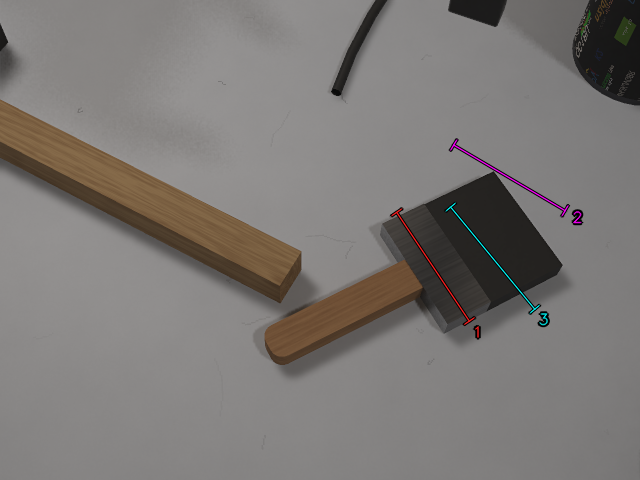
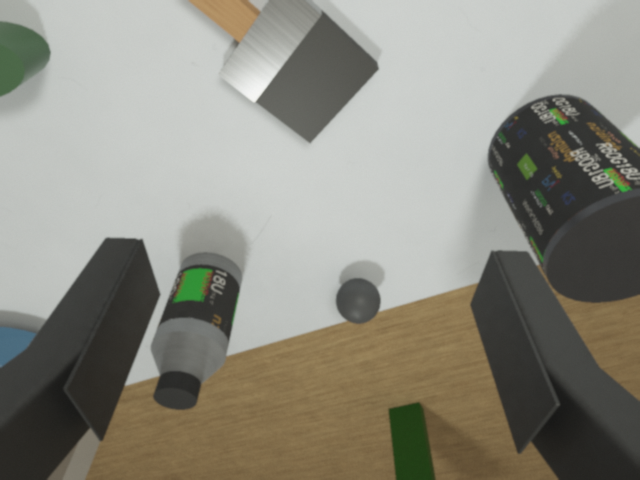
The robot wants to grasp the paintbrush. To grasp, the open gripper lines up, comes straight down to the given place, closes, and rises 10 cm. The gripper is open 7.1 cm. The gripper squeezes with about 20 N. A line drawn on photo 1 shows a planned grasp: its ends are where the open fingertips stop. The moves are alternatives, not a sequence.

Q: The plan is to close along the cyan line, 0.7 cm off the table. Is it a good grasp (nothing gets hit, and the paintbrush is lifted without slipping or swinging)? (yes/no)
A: no

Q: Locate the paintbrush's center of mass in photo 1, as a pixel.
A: [430, 269]

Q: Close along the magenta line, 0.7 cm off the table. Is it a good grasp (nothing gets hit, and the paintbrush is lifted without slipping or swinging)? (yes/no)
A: no
